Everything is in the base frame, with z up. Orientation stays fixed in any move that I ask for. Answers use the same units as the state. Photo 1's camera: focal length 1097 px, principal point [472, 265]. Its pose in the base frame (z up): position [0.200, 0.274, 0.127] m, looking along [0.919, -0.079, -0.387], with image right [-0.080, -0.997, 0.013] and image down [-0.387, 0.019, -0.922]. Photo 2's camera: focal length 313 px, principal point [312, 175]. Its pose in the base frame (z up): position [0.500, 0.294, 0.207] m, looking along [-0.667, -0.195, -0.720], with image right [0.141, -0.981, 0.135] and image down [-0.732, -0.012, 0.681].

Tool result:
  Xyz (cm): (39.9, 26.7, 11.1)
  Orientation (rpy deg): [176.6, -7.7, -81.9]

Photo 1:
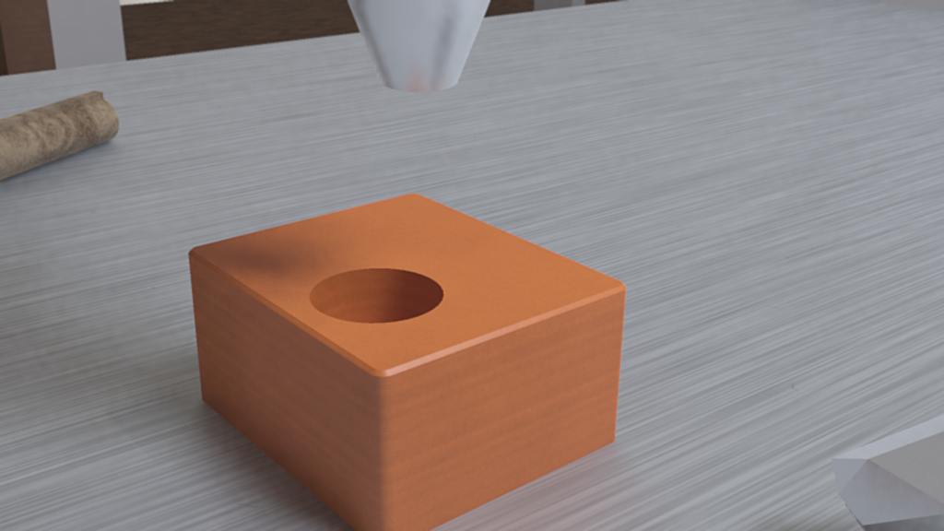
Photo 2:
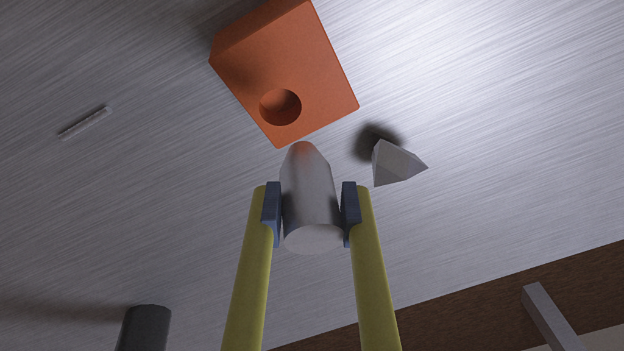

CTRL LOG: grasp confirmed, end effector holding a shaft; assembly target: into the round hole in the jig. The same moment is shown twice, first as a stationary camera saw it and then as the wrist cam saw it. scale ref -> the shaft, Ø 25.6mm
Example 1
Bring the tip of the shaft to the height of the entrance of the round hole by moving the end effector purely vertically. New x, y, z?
(39.9, 26.7, 6.8)
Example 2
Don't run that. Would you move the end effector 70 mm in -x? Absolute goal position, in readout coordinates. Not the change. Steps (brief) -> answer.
Now at (39.9, 26.7, 11.1)
Move by (-7.0, 0.0, 0.0)
x: 39.9 - 7.0 = 32.9
y: 26.7 + 0.0 = 26.7
z: 11.1 + 0.0 = 11.1
Answer: (32.9, 26.7, 11.1)
